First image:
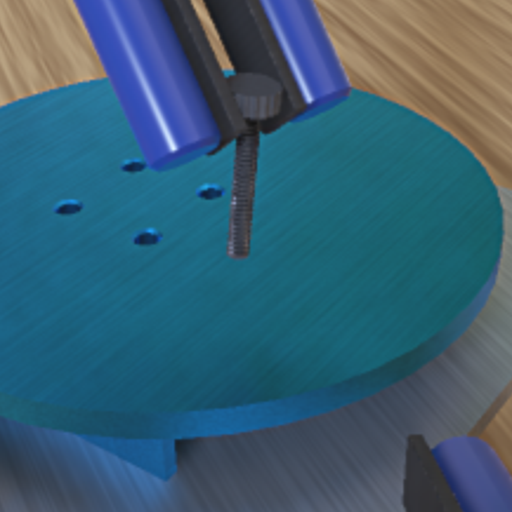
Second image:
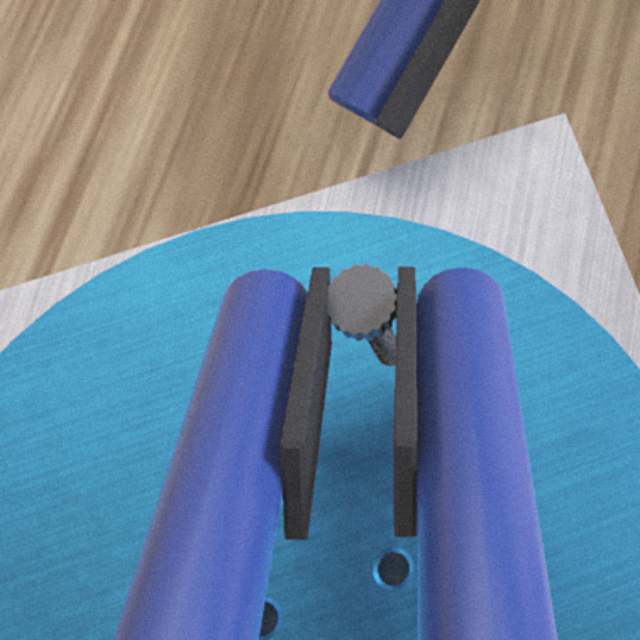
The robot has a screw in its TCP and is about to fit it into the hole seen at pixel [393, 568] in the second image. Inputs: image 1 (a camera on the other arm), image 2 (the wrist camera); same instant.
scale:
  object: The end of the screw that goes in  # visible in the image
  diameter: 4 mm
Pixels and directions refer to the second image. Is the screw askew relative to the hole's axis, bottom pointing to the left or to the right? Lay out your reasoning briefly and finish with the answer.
Bottom at x=390, y=354
30 mm back along its center line: x=361, y=301
If it were straight, that would be at x=386, y=306
The difference has a component of 24.5 px to the left
At about 7.61 px/mm, that's 24.5 / 7.61 = 3.2 mm
Its top leans asin(3.2 / 30) = 6° that way, so its bottom points to the right
Answer: right
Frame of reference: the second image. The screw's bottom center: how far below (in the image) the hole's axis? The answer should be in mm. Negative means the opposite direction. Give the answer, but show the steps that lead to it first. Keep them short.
Bottom at x=390, y=354, hole at x=393, y=568
Gap along the axis ≈ 11.8 mm
Pushed straight in, it lands at x=391, y=369
Its miss has a component of 199.0 px toward the top of the picture
Scale that way ≈ 6.48 px/mm
Offset = 199.0 / 6.48 = 30.7 mm
Answer: -30.7
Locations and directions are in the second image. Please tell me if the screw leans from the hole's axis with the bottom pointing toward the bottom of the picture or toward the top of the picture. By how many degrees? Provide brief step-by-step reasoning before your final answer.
Bottom at x=390, y=354
30 mm back along its center line: x=361, y=301
If it were straight, that would be at x=386, y=306
The difference has a component of 5.6 px toward the top of the picture
At about 7.42 px/mm, that's 5.6 / 7.42 = 0.8 mm
Its top leans asin(0.8 / 30) = 2° that way, so its bottom points toward the bottom of the picture
Answer: down, 2°
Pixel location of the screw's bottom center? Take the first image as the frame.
x=237, y=254
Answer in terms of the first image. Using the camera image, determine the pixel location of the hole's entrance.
x=146, y=236
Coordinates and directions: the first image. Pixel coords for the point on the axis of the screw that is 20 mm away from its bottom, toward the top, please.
x=246, y=149
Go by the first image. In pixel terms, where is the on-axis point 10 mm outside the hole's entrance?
x=142, y=193
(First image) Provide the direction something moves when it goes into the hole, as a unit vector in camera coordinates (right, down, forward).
[0.03, 0.80, 0.60]
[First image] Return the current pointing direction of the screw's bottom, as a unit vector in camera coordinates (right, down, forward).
[-0.08, 0.82, 0.57]
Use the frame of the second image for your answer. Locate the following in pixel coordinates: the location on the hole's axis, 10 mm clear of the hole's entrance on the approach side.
x=392, y=565
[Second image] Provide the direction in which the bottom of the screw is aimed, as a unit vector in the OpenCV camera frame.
[0.04, 0.40, 0.92]
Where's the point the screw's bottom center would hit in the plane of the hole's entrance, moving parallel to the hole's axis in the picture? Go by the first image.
x=239, y=309
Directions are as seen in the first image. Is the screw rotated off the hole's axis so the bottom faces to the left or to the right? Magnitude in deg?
left, 6°
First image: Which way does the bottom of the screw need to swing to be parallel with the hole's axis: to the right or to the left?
right
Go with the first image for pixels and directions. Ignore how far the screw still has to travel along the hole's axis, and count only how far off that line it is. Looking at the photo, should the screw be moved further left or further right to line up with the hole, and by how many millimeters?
Further left, 16.5 mm
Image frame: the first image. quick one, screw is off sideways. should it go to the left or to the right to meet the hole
to the left
